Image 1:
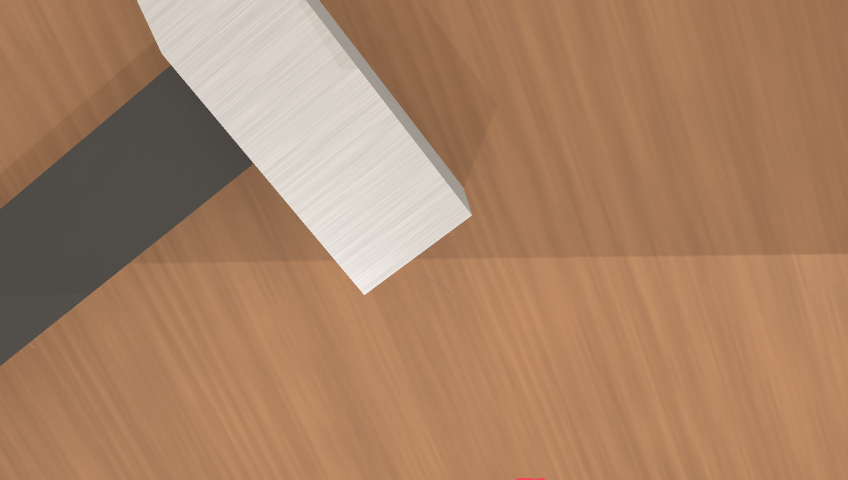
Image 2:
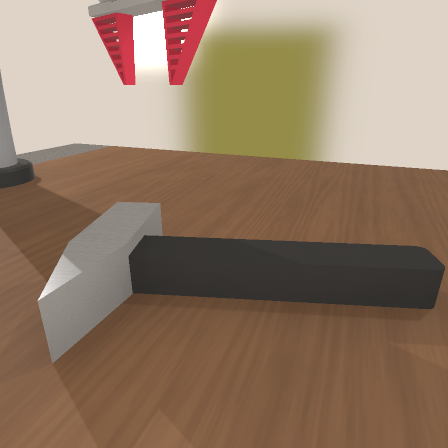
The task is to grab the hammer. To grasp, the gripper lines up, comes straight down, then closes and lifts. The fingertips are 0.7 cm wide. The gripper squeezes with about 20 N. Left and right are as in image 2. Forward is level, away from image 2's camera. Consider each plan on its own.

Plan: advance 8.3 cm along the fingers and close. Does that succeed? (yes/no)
no

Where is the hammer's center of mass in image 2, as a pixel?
[127, 253]

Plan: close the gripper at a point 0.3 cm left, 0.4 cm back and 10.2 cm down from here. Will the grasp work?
No
